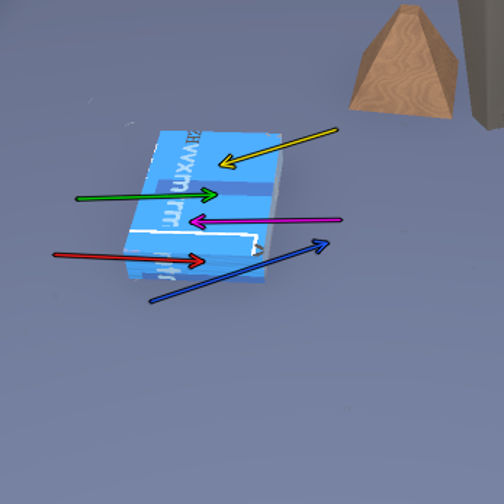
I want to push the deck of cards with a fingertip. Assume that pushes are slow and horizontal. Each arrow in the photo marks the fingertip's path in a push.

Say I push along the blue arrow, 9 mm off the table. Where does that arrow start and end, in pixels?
From [150, 301] to [326, 243]

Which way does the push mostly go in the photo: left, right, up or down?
right

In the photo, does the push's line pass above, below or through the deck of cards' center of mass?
Below it

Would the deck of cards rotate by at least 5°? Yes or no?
Yes
